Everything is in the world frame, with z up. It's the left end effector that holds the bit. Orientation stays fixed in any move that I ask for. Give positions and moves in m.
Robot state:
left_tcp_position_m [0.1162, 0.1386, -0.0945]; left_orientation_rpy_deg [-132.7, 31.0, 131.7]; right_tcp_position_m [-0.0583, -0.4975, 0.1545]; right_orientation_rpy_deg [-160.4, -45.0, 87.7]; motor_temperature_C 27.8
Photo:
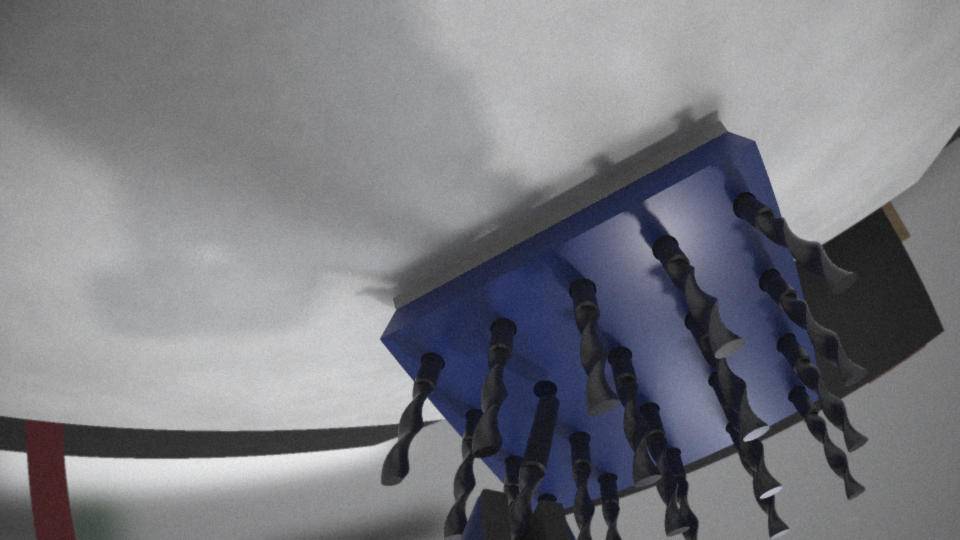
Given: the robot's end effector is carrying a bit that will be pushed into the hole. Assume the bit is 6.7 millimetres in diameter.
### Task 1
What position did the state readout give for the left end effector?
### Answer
[0.1162, 0.1386, -0.0945]

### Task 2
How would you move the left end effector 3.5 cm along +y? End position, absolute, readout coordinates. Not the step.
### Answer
[0.1162, 0.1736, -0.0945]
